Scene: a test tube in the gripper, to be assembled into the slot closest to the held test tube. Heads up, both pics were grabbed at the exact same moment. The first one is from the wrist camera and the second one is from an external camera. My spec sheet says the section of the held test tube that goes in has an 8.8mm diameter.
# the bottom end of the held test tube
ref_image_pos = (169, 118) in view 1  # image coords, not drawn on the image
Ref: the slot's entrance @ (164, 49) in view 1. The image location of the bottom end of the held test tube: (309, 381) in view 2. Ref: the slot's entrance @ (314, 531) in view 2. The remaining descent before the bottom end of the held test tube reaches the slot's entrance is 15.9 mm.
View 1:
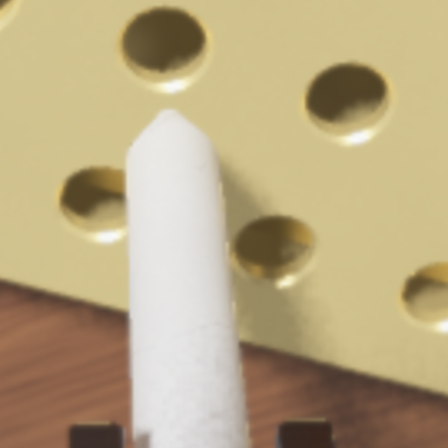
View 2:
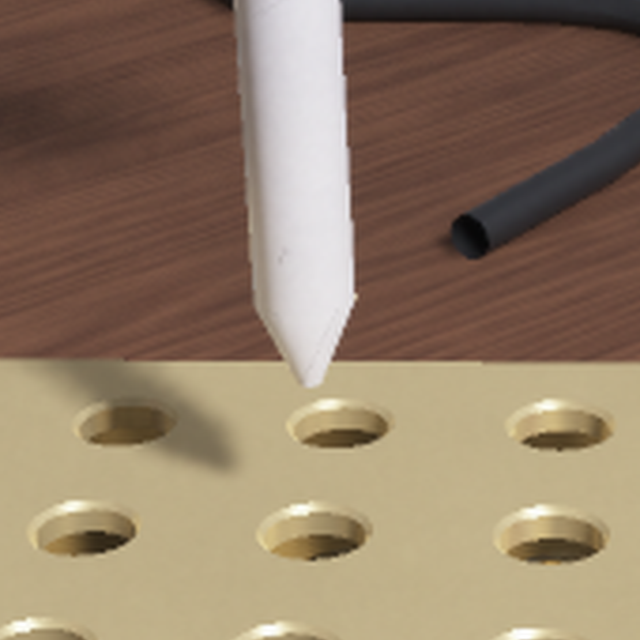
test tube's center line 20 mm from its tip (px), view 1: (177, 240)
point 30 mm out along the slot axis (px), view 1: (175, 213)
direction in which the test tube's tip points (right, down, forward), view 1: [-0.03, -0.57, 0.82]
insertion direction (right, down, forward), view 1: [-0.03, -0.57, 0.82]
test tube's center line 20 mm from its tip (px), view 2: (296, 172)
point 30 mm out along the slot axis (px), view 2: (296, 229)
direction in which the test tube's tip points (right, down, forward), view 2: [0.07, 0.91, 0.42]
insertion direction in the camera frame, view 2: [0.07, 0.91, 0.42]
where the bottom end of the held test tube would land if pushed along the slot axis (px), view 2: (318, 538)
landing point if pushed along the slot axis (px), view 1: (164, 38)
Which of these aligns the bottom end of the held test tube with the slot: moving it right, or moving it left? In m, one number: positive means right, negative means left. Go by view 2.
-0.0003
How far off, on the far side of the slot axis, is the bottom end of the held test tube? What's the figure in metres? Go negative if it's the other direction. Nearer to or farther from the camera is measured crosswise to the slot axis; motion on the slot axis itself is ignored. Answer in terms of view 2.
-0.0013
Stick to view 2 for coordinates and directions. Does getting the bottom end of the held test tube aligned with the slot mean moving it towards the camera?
no
